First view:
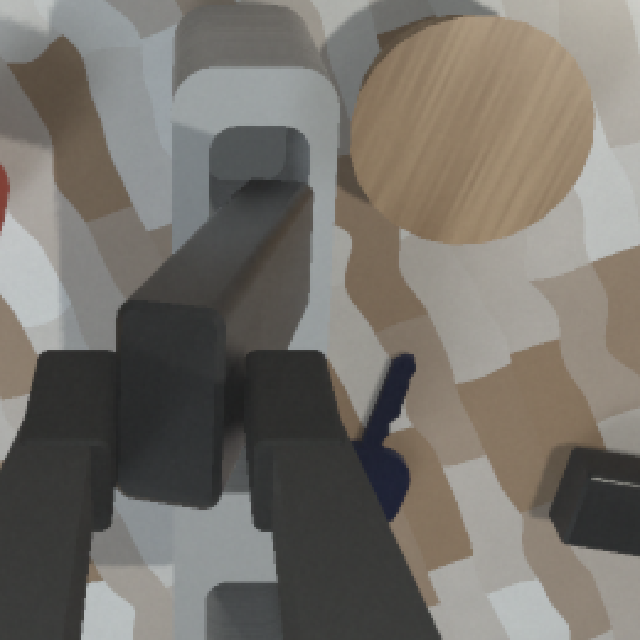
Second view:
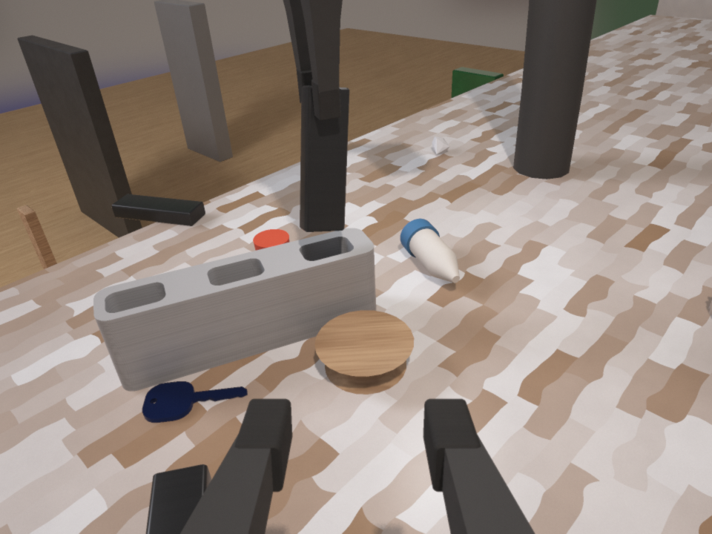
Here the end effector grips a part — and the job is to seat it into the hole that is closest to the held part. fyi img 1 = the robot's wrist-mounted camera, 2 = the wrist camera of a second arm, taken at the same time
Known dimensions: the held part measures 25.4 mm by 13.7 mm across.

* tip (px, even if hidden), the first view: (276, 243)
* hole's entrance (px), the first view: (258, 199)
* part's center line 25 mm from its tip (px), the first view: (253, 278)
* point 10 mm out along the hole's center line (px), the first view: (262, 219)
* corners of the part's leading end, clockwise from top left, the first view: (249, 181), (309, 186), (304, 304), (245, 298)
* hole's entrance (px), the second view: (326, 248)
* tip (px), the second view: (322, 229)
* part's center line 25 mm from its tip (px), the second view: (323, 188)
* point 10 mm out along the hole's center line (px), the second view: (325, 234)
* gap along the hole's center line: 15.6 mm
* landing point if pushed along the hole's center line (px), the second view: (324, 251)
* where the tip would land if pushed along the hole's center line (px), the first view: (270, 210)
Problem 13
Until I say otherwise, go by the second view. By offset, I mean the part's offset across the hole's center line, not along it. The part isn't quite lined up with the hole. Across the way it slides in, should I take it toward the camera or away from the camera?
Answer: away
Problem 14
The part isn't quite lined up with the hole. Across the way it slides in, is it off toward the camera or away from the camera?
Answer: toward
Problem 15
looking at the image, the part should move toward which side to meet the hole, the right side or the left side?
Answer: the right side
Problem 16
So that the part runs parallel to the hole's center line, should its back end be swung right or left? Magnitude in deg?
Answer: 7° left
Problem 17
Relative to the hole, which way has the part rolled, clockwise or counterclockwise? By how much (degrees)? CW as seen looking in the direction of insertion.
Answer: 0°
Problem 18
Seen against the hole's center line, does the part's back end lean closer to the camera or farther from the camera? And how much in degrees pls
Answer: 17° farther
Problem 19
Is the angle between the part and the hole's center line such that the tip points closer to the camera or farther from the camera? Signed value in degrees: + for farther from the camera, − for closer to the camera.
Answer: -17
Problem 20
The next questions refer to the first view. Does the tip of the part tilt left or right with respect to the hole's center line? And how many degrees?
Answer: 12° right
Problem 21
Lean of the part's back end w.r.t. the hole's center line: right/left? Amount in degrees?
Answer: 12° left
